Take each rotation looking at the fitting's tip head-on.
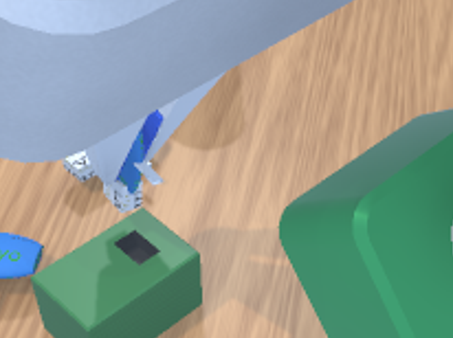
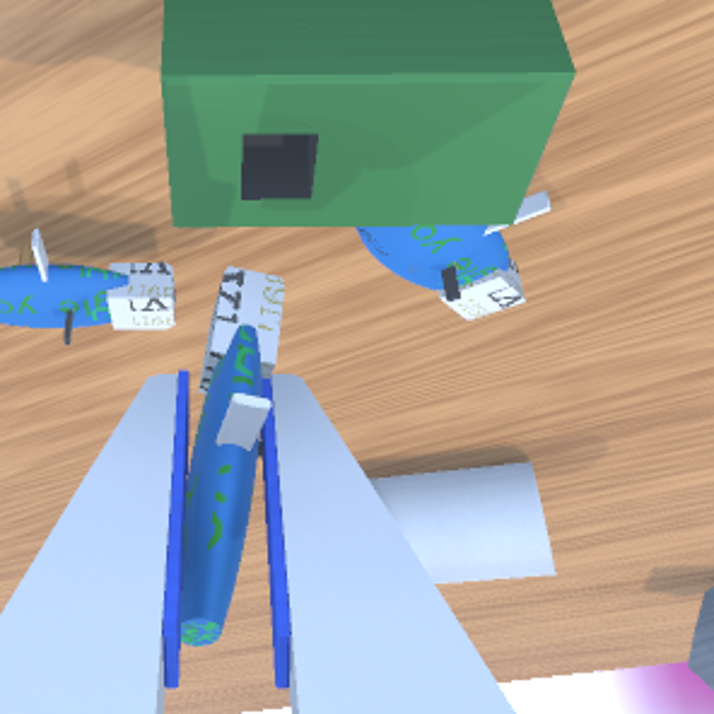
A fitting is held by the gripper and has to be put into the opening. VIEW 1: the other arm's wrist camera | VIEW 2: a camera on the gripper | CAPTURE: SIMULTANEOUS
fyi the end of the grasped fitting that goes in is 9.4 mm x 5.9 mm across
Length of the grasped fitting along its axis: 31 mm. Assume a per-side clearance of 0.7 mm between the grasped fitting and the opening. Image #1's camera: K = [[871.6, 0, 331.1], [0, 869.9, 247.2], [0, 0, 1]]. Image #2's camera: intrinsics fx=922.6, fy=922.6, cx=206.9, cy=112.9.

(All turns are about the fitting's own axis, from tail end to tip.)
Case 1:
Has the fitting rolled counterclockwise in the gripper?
Yes
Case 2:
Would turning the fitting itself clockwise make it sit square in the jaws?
Yes
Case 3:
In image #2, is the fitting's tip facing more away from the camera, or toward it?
Away
